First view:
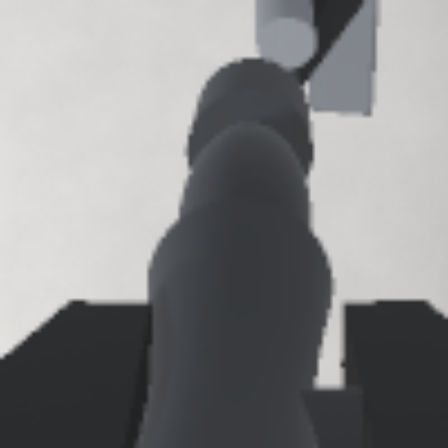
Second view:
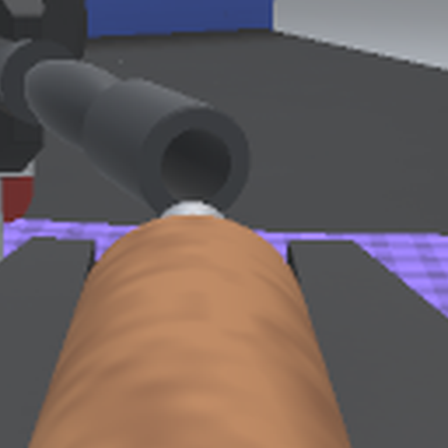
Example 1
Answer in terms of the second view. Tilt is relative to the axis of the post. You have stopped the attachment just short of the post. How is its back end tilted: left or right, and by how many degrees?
Left, 22°
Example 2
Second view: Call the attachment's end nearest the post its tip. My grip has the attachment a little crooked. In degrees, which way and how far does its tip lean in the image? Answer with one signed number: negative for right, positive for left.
-22°
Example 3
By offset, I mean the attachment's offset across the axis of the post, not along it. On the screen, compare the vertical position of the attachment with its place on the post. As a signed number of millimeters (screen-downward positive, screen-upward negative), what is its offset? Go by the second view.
-3.7 mm
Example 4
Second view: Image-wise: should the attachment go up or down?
Down
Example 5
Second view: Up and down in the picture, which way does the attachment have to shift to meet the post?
Down
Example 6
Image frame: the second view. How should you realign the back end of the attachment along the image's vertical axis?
Tilt it down
